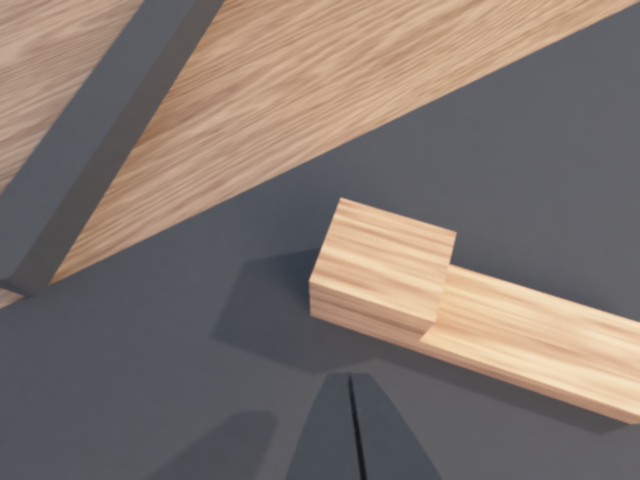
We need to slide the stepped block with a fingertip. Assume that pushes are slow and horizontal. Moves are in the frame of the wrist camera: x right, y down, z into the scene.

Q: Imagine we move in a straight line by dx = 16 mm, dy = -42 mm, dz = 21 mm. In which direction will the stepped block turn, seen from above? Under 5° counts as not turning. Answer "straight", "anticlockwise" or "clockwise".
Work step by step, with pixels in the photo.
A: The push goes from (348, 377) to (388, 246).
In the photo, it goes mostly up.
The center of mass is at (442, 303). Projected to the push's height, it's at (454, 288).
The push's line passes left of the center of mass.
Pushing up, left of the center of mass, turns it clockwise.
Answer: clockwise

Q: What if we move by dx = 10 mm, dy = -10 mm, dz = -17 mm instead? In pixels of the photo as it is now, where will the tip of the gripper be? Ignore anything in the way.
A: (388, 359)

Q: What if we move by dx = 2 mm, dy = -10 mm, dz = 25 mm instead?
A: (350, 329)
